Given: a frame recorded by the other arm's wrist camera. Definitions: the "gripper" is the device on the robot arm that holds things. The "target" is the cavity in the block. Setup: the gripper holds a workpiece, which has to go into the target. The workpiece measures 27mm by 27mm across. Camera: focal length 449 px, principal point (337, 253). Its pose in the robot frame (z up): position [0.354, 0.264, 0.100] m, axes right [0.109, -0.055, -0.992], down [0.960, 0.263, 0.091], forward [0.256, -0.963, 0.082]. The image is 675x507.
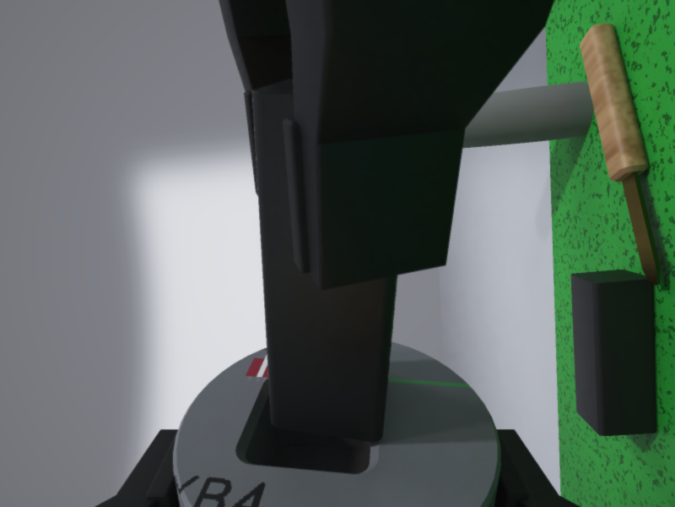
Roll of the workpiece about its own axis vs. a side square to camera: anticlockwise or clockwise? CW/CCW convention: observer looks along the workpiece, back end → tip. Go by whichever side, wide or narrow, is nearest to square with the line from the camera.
Clockwise
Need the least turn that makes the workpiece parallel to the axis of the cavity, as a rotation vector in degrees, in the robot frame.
[0, 2, 4]
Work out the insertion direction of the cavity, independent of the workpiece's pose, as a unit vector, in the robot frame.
[0.99, -0.11, 0.11]
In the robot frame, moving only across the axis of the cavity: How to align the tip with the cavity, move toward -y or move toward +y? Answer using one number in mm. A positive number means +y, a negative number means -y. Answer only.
6
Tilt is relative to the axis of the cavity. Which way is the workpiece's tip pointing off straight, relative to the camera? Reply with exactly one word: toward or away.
away
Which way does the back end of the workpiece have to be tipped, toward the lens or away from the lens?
Away from the lens
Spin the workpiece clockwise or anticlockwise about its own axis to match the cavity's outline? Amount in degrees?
Anticlockwise, 3 degrees
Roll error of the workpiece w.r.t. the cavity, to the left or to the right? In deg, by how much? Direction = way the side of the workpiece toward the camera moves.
Left, 3 degrees
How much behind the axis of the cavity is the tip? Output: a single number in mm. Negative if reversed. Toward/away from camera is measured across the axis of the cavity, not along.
5
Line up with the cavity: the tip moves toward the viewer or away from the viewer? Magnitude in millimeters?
Toward, 5 mm
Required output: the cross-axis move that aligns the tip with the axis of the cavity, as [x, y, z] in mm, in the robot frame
[0.2, 5.9, 4.6]
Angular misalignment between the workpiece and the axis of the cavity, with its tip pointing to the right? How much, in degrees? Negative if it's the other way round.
-2
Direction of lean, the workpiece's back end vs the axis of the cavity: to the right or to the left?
Right
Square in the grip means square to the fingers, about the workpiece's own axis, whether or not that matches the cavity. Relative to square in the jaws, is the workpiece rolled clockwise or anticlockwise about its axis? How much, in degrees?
Clockwise, 28 degrees
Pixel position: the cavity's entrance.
(314, 416)
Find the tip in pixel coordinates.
(334, 394)
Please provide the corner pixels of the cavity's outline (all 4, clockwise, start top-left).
(272, 377), (374, 384), (368, 468), (240, 456)
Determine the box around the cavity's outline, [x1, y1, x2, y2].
[240, 377, 374, 468]
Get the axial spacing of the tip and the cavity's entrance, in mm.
2 mm
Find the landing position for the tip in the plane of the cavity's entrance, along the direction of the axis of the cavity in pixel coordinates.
(334, 401)
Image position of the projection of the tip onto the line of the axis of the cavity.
(314, 409)
